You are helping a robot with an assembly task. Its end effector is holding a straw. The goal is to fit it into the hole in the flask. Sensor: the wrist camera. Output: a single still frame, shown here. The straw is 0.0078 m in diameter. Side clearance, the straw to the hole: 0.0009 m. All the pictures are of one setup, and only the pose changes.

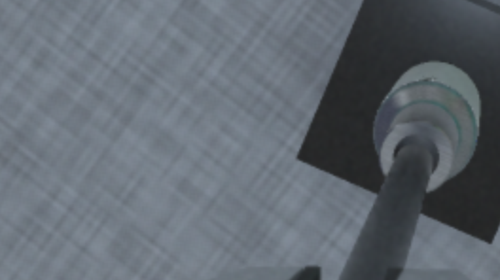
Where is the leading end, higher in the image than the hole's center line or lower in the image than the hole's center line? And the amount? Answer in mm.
0.0 mm

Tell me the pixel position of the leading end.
[413, 163]

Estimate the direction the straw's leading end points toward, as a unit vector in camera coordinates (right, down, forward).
[0.09, -0.11, 0.99]

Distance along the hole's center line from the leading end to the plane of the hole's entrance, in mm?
Hard to tell from nearly end-on: probably 3 to 33 mm. A look from the side would settle it.

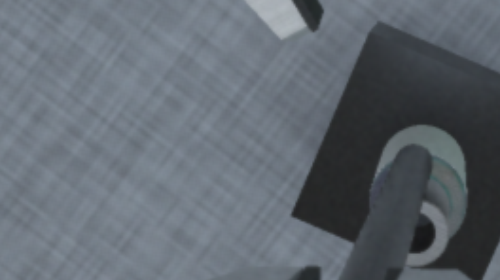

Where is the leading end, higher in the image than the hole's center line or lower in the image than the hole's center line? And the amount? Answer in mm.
Higher, 20.5 mm

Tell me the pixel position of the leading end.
[413, 163]

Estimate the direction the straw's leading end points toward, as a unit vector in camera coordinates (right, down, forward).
[0.09, -0.11, 0.99]

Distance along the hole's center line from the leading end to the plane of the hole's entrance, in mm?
Hard to tell from nearly end-on: probably 23 to 56 mm. A look from the side would settle it.

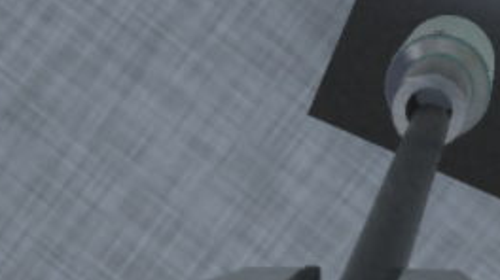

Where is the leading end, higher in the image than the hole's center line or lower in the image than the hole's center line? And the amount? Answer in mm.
Lower, 1.8 mm

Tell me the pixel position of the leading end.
[430, 122]

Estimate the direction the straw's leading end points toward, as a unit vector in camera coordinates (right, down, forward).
[0.11, -0.18, 0.98]

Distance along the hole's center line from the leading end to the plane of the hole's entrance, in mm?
Hard to tell from nearly end-on: probably 0 to 28 mm. A look from the side would settle it.

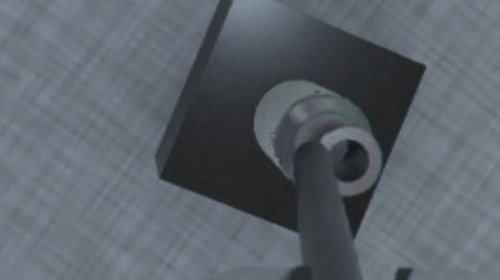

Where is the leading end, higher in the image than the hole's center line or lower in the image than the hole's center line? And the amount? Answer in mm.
Higher, 3.4 mm

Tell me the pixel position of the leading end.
[311, 160]

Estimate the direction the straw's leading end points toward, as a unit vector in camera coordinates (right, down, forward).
[-0.07, -0.12, 0.99]

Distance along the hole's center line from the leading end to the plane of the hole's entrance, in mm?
Hard to tell from nearly end-on: probably 19 to 51 mm. A look from the side would settle it.

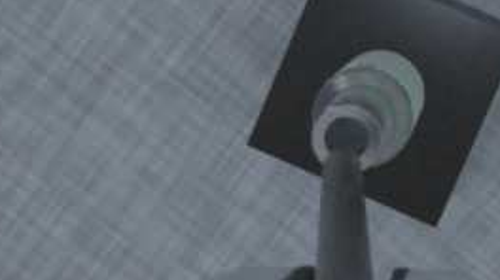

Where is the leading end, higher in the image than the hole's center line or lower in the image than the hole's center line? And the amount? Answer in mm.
Lower, 3.2 mm

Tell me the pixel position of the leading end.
[341, 167]

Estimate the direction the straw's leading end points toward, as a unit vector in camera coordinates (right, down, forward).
[-0.03, -0.11, 0.99]

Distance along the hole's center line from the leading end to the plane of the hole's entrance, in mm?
Hard to tell from nearly end-on: probably 14 to 45 mm. A look from the side would settle it.

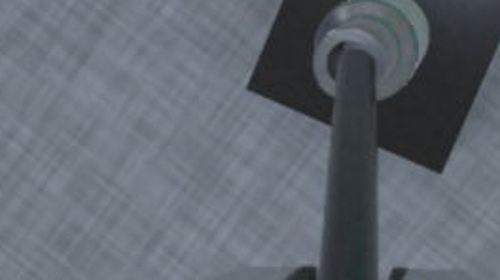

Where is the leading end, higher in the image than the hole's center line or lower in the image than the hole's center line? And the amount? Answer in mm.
Higher, 0.1 mm

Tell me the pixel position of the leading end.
[356, 67]

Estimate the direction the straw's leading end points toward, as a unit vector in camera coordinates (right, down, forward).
[0.00, -0.27, 0.96]

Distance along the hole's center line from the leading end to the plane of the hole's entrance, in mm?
Hard to tell from nearly end-on: probably 5 to 35 mm. A look from the side would settle it.

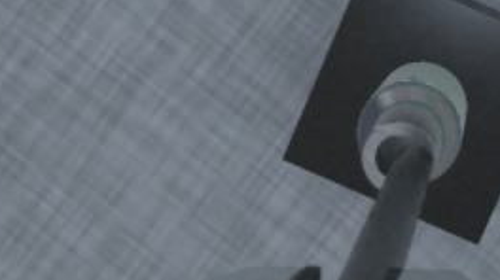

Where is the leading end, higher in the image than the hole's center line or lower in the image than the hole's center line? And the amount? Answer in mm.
0.0 mm

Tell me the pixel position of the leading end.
[413, 163]

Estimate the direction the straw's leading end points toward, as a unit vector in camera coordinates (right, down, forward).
[0.09, -0.11, 0.99]

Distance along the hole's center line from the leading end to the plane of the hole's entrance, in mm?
Hard to tell from nearly end-on: probably 1 to 31 mm. A look from the side would settle it.

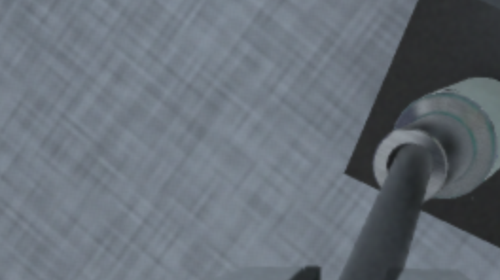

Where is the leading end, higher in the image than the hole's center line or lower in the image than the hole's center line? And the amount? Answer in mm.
Higher, 0.9 mm

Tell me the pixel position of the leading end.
[413, 163]

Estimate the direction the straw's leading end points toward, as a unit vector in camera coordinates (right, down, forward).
[0.09, -0.11, 0.99]

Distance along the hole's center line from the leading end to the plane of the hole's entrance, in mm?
Hard to tell from nearly end-on: probably 0 to 27 mm. A look from the side would settle it.
